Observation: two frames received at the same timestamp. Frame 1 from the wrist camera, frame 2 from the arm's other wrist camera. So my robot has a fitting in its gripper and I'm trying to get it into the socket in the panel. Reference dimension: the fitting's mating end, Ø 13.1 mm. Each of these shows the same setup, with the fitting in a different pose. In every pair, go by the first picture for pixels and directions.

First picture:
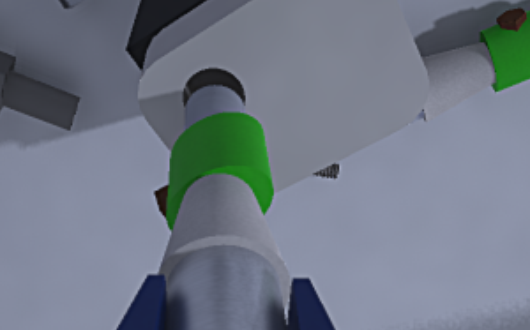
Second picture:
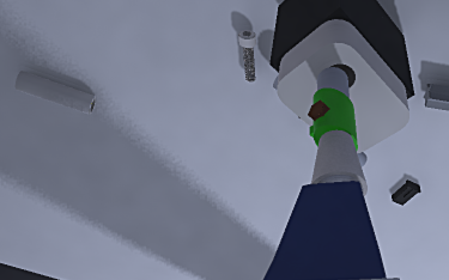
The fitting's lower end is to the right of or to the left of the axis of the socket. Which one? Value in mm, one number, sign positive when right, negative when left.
0.3
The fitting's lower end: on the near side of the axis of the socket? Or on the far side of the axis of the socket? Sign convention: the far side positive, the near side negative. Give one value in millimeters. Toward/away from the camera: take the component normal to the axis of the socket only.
3.2
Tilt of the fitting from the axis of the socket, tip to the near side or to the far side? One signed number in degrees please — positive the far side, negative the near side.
2
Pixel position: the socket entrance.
(214, 98)
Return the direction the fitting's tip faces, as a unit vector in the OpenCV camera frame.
[-0.06, -0.65, 0.76]
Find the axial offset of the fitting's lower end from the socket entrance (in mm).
0.5 mm

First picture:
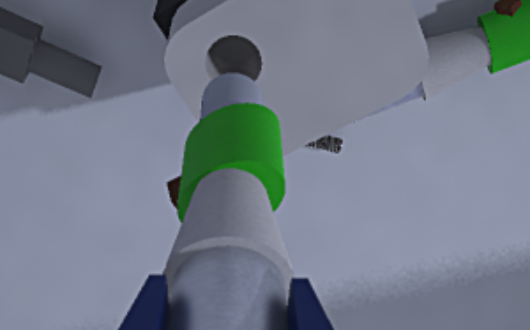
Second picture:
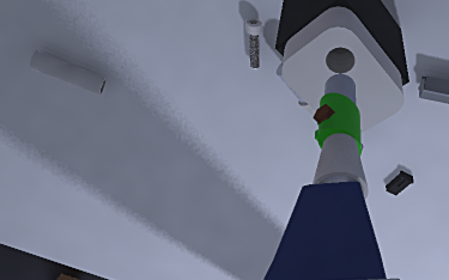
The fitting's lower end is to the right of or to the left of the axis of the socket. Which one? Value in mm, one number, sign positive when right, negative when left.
0.0
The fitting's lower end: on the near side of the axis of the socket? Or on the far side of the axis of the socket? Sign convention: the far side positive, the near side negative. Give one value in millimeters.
0.0
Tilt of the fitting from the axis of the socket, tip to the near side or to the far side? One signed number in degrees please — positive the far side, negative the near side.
0
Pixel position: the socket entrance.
(233, 63)
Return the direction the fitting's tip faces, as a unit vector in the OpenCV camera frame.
[-0.01, -0.68, 0.73]
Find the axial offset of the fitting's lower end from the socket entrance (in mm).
19.2 mm

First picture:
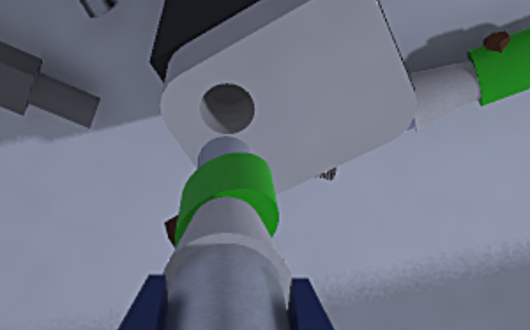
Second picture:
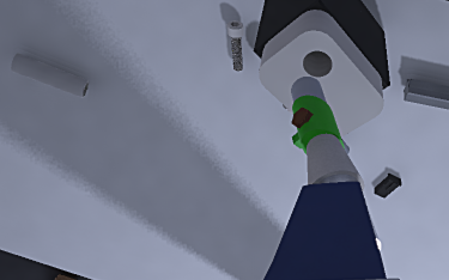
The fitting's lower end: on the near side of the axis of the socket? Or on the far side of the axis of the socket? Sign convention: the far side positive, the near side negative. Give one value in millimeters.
4.4
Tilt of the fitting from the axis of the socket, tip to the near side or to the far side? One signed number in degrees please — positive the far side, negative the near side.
13
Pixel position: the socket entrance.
(227, 109)
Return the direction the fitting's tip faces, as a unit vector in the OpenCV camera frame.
[-0.03, -0.50, 0.87]
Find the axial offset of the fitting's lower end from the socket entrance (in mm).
17.5 mm

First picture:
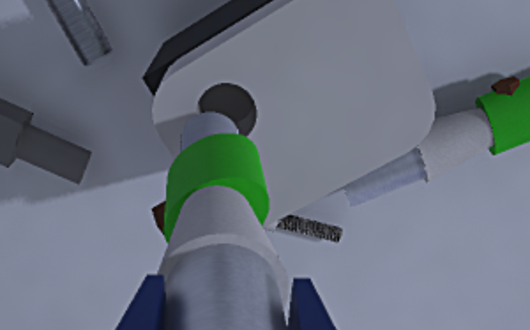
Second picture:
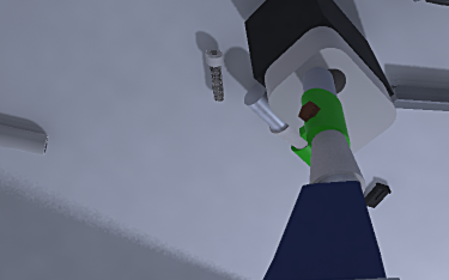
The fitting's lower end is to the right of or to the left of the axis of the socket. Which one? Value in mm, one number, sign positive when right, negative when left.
-3.0
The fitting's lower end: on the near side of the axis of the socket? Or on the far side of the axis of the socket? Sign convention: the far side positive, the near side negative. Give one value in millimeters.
5.8
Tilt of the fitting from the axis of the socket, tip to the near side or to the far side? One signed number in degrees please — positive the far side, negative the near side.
-4
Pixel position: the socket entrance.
(226, 114)
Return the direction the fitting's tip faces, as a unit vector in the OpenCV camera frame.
[-0.08, -0.57, 0.82]
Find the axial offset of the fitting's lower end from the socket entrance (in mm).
0.8 mm

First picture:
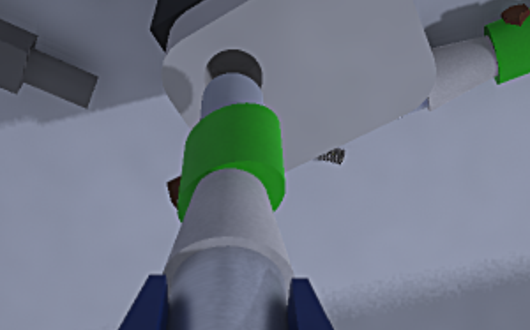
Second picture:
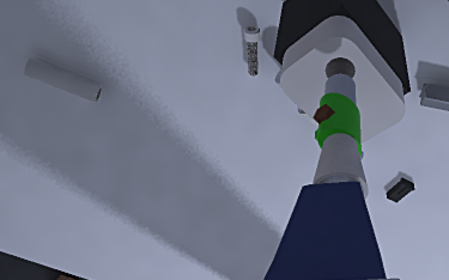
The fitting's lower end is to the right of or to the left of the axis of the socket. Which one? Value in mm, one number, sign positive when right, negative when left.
0.0
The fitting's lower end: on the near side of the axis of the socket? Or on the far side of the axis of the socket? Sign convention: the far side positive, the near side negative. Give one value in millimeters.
0.0
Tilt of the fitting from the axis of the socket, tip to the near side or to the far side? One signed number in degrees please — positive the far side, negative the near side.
0
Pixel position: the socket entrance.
(233, 78)
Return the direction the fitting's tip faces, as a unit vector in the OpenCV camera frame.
[-0.01, -0.68, 0.73]
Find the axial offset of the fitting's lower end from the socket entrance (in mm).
11.3 mm
